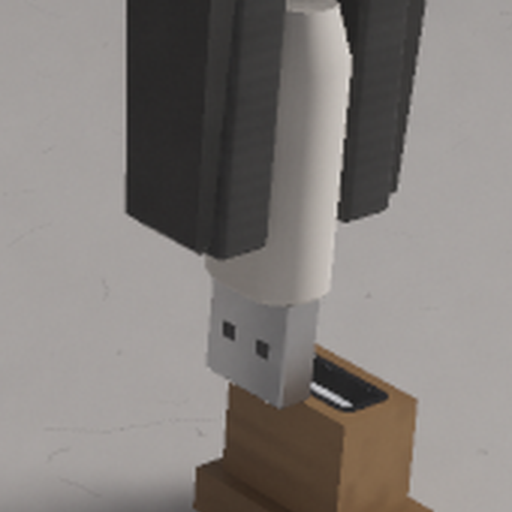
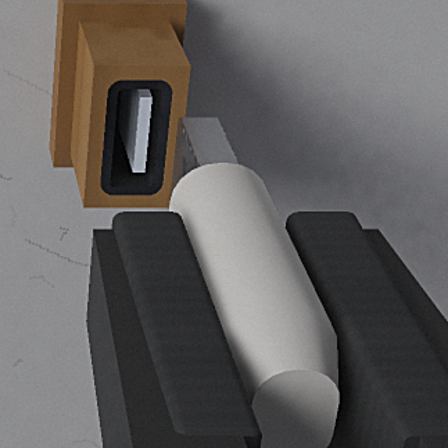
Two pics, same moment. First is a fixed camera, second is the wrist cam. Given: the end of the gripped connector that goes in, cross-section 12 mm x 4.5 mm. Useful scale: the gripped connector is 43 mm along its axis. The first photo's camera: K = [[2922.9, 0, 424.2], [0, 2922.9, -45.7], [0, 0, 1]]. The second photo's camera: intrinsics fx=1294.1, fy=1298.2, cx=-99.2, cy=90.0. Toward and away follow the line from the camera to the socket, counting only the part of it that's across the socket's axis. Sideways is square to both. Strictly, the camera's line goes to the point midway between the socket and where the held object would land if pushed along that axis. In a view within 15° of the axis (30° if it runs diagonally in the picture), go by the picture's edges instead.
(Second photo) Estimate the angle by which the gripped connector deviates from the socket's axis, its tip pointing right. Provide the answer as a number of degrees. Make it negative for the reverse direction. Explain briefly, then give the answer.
Tip at (193, 163)
30 mm back along its center line: (255, 322)
If it were straight, that would be at (258, 322)
The difference has a component of 3.3 px left
At about 11.0 px/mm, that's 3.3 / 11.0 = 0.3 mm
Its tail end leans asin(0.3 / 30) = 1° that way, so its tip points right
Final answer: 1

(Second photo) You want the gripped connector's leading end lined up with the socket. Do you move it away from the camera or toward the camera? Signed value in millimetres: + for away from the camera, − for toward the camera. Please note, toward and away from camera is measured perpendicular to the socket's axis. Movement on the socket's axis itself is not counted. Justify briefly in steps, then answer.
The second photo: tip at (193, 163), socket at (135, 138)
The first photo: tip at (257, 383), socket at (323, 379)
Let g be the gap along the axis, d the offset away from the second photo's camera, and s the offset to the right in the second photo
s ≈ 5.0 mm
In the second photo it looks 4.7 mm out along the axis: 0.5 g + 0.87 d - 0.03 s = 4.7
In the first photo it looks -1.0 mm out along the axis: 0.89 g + 0.17 d - 0.41 s = -1.0
Solving: g = 0.1 mm, d = 5.5 mm
Final answer: -5.5
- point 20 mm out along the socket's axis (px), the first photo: (338, 207)
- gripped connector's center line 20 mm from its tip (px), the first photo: (273, 209)
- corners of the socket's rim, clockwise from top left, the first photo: (267, 363), (301, 352), (380, 396), (346, 408)
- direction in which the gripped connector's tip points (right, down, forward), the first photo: [-0.10, 0.95, 0.30]
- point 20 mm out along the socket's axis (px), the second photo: (168, 234)
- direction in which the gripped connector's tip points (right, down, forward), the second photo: [0.01, -0.44, 0.90]
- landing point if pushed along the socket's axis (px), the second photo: (192, 162)
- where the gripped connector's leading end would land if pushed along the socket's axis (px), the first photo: (257, 385)
